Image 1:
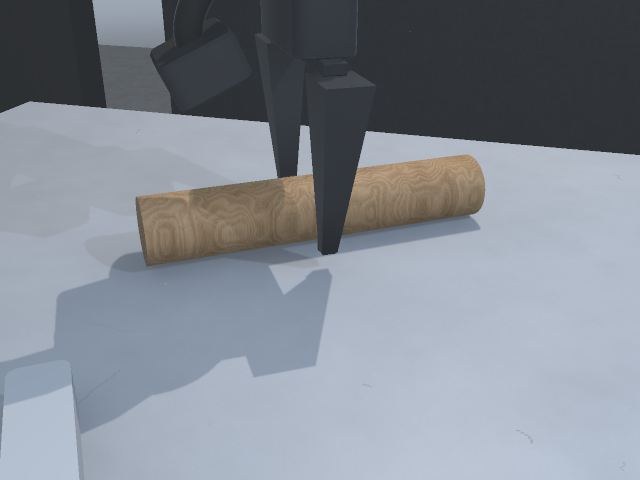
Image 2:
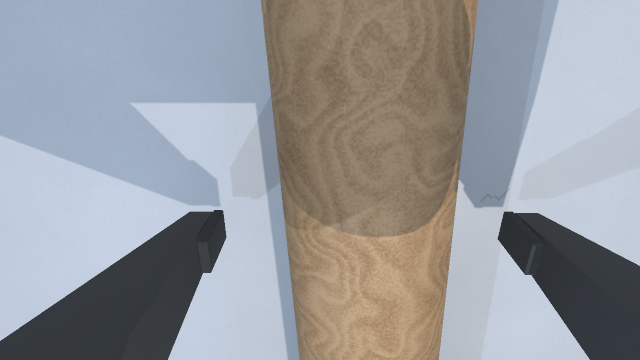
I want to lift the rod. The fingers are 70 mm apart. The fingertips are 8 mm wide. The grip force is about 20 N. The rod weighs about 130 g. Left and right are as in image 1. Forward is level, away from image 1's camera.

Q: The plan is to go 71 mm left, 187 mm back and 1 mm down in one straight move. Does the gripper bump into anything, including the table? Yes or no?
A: Yes
